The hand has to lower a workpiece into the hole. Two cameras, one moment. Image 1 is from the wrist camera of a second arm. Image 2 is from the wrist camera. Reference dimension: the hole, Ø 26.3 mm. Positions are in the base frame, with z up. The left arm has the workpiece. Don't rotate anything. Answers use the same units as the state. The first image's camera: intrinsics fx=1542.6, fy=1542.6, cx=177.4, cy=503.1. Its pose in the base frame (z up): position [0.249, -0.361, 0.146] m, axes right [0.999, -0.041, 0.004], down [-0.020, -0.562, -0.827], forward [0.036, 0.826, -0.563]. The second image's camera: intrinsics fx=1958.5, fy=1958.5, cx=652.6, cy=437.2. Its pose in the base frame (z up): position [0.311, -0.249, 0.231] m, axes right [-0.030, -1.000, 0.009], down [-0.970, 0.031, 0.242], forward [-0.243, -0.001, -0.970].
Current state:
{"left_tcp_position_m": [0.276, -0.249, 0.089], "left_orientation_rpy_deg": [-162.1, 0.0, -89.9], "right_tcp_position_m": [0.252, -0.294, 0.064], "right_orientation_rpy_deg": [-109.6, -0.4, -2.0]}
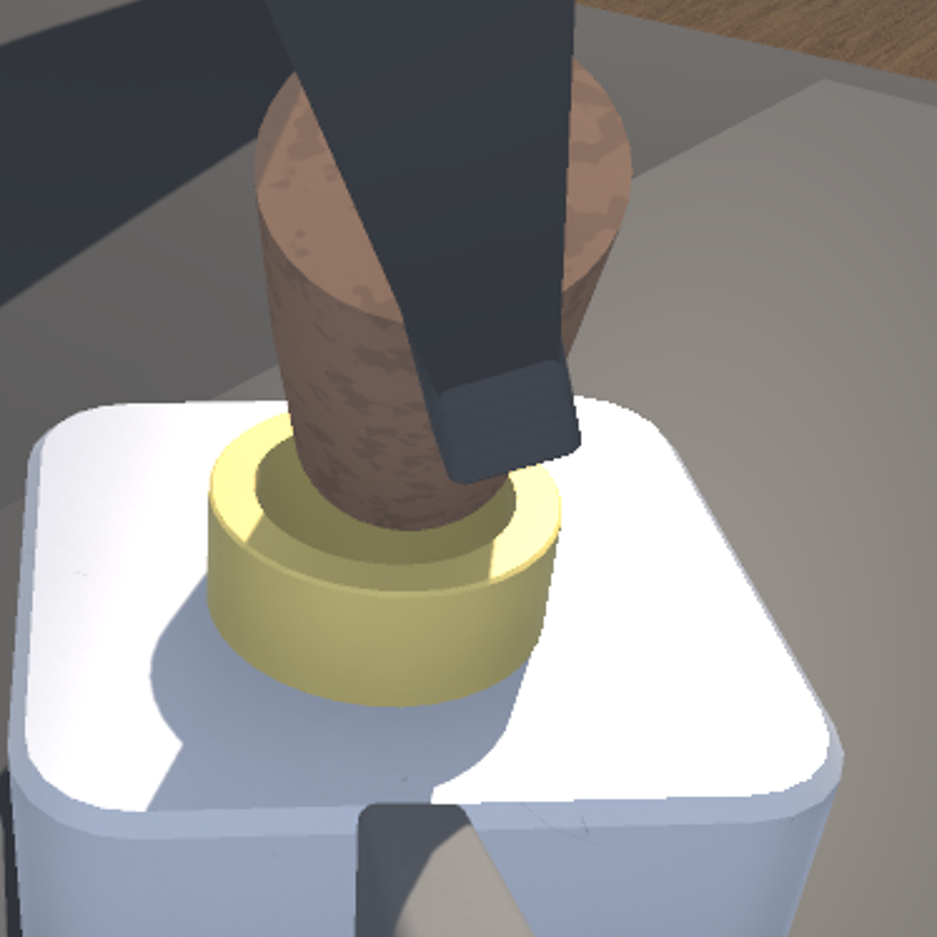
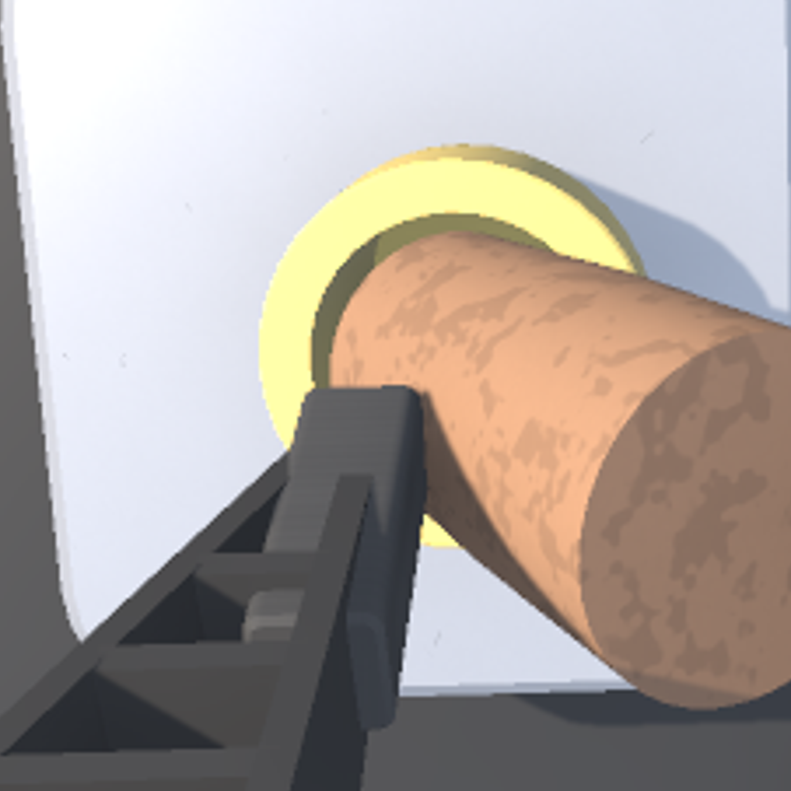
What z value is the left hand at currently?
0.089

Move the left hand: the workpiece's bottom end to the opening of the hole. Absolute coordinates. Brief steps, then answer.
Now at [0.276, -0.249, 0.089]
Move by [-0.002, 0.000, -0.007]
x: 0.276 - 0.002 = 0.274
y: -0.249 + 0.000 = -0.249
z: 0.089 - 0.007 = 0.082
Answer: [0.274, -0.249, 0.082]
